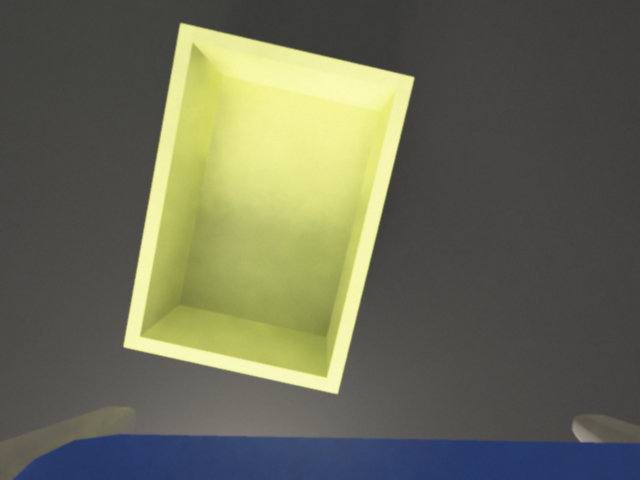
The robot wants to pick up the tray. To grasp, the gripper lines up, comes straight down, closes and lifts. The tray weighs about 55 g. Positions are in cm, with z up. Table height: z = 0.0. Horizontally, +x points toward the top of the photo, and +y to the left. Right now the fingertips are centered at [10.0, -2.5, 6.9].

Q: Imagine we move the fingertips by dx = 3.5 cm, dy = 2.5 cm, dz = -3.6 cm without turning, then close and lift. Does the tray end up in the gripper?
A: Yes.

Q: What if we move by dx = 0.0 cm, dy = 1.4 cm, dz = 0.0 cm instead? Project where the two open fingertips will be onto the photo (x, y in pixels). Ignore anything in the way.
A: [75, 416] and [510, 424]

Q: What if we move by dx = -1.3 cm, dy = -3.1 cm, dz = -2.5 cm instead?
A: [284, 412] and [629, 418]

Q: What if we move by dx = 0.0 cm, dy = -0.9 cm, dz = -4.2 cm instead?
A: [219, 348] and [525, 352]
